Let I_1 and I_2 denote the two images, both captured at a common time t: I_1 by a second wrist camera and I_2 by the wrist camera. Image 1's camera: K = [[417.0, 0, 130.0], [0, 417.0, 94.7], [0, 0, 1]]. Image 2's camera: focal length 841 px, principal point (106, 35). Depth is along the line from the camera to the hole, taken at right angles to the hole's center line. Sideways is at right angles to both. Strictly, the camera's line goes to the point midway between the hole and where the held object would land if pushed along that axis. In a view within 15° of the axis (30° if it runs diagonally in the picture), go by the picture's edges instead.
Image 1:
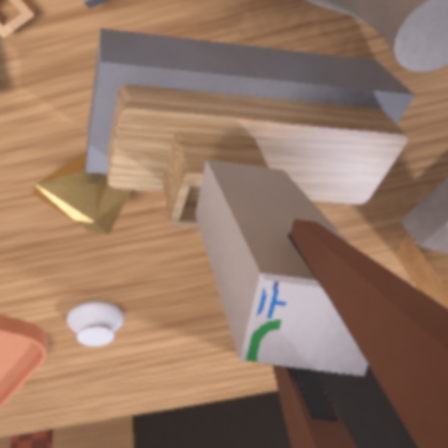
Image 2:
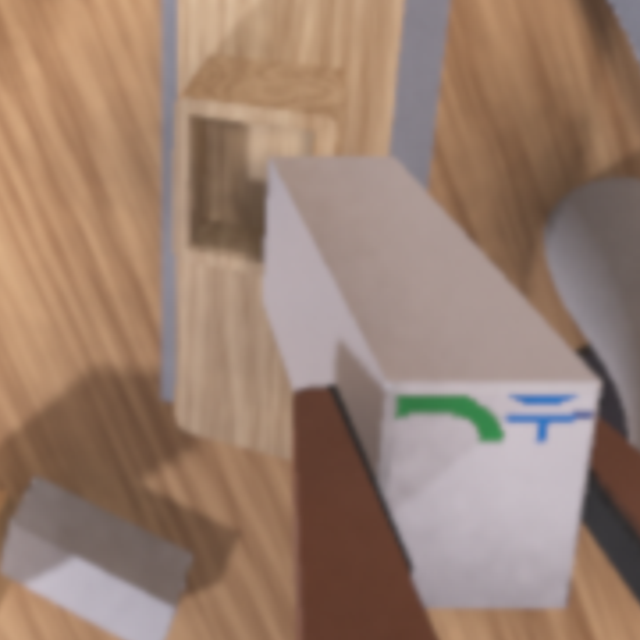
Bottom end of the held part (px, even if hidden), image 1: (238, 191)
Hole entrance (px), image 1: (221, 203)
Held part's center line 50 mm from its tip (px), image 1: (307, 313)
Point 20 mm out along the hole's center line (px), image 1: (237, 257)
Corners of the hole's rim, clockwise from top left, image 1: (192, 181), (264, 186), (246, 224), (179, 220)
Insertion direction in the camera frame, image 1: [-0.06, -0.56, 0.83]
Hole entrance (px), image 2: (249, 192)
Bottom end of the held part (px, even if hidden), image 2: (325, 228)
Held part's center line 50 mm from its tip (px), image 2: (466, 473)
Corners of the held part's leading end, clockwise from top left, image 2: (273, 159), (387, 159), (376, 293), (266, 293)
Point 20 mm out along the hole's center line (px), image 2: (220, 262)
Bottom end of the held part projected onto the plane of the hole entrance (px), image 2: (330, 206)
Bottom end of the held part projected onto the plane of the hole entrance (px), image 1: (232, 176)
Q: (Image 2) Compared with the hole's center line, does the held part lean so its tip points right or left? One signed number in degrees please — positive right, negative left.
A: -18
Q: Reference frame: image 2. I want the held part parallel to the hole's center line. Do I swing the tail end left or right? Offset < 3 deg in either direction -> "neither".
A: Left
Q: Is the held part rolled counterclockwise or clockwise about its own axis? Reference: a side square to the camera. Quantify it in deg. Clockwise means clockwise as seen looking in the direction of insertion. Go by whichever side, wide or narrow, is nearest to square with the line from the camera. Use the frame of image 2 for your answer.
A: Clockwise, 30 deg
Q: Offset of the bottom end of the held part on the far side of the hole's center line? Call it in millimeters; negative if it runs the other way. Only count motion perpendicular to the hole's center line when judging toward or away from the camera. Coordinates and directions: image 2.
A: -2.6
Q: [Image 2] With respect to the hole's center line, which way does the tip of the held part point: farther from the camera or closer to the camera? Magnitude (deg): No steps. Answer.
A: Farther, 11 deg
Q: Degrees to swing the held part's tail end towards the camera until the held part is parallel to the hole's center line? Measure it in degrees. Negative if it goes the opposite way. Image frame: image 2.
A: -11
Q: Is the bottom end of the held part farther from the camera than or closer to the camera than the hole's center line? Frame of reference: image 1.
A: Closer
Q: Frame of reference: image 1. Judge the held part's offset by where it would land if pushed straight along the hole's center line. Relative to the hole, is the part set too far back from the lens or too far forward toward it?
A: Too far forward toward the lens, 11.1 mm.
